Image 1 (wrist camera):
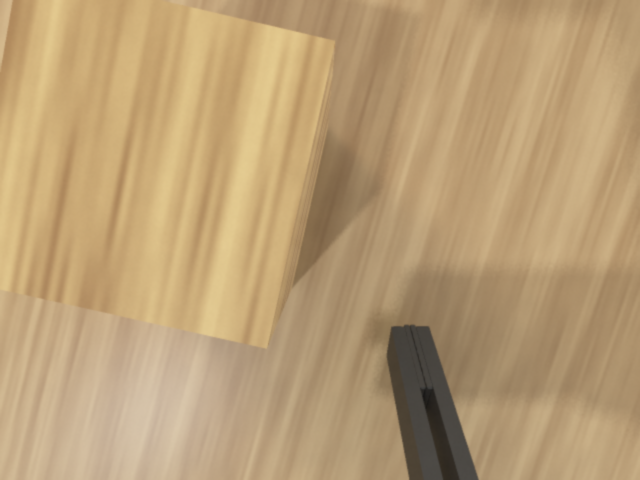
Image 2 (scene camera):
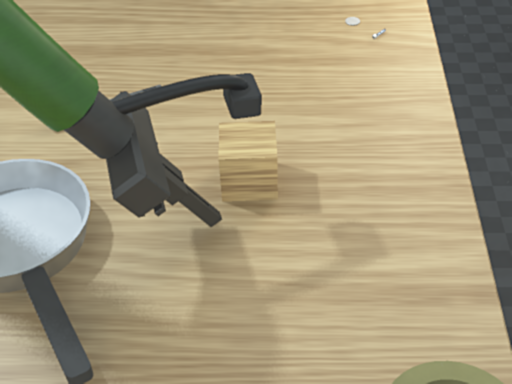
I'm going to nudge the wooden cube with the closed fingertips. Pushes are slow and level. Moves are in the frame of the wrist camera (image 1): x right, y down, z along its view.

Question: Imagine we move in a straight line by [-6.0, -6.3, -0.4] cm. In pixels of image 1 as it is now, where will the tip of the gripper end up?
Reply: [218, 141]

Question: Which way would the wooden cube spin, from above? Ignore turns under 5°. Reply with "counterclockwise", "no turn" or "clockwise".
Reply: counterclockwise

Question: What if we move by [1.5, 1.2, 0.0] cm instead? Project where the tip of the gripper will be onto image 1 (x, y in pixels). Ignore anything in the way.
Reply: [453, 375]

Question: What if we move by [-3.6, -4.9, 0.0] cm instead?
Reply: [296, 188]

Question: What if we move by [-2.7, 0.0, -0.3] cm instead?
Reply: [322, 341]
